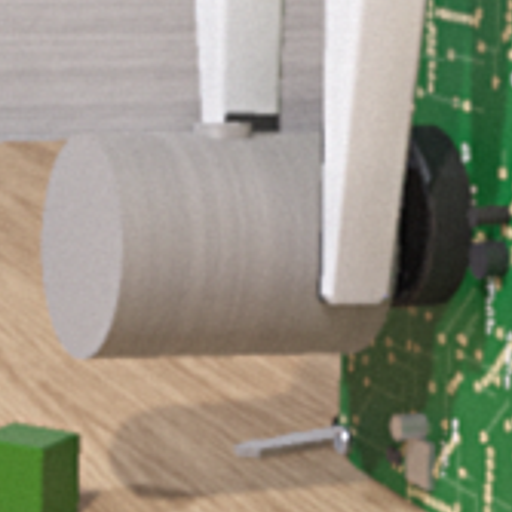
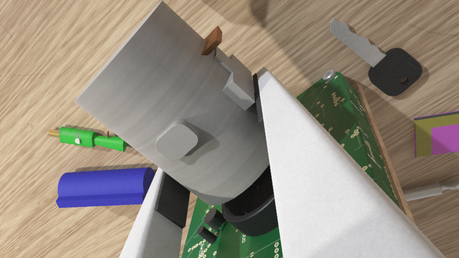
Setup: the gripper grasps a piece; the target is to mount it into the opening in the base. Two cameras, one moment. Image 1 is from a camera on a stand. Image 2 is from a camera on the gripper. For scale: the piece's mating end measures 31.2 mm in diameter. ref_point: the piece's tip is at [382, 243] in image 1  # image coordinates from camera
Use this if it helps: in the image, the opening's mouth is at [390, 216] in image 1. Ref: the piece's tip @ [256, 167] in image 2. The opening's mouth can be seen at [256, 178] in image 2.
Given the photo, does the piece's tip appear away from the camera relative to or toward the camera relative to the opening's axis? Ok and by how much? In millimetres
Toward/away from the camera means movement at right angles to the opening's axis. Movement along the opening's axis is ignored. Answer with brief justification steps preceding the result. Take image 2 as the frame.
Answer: Image 2: tip at [256, 167], opening at [256, 178]
Image 1: tip at [382, 243], opening at [390, 216]
Let g be the gap along the axis, d the offset away from image 2's camera, and s the offset downward in image 2
s ≈ -3.2 mm
In image 2 it looks 3.0 mm out along the axis: 0.9 g + 0.44 d + 0.01 s = 3.0
In image 1 it looks 5.3 mm across the axis (down is positive): 0.95 d - 0.32 s = 5.3
Solving: g = 1.2 mm, d = 4.5 mm
Final answer: 4.5 mm away

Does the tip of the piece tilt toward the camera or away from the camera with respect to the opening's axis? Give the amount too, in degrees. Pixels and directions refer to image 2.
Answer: 2° away

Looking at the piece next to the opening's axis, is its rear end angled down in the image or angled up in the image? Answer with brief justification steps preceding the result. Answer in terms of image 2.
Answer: Tip at [256, 167]
50 mm back along its center line: [156, 83]
If it were straight, that would be at [159, 79]
The difference has a component of 4.2 px down in the image
At about 2.88 px/mm, that's 4.2 / 2.88 = 1.5 mm
Its rear end leans asin(1.5 / 50) = 2° that way, so its tip points up in the image
Final answer: Down

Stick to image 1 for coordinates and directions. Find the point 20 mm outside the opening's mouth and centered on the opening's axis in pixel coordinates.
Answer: [302, 221]

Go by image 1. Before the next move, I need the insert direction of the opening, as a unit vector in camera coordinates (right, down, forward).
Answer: [0.89, 0.00, 0.45]

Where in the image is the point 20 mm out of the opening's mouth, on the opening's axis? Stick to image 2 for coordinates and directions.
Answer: [219, 145]

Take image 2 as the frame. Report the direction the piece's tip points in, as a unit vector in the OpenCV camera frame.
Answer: [0.71, 0.61, 0.35]

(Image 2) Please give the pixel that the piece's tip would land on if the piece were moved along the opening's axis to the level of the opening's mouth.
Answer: [258, 169]

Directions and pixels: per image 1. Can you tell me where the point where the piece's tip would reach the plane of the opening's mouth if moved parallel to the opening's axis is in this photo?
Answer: [387, 242]

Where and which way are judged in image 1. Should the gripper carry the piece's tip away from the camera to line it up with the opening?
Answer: No

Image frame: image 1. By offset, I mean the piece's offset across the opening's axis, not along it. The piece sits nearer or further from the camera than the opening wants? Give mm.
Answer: Further, 1.6 mm.
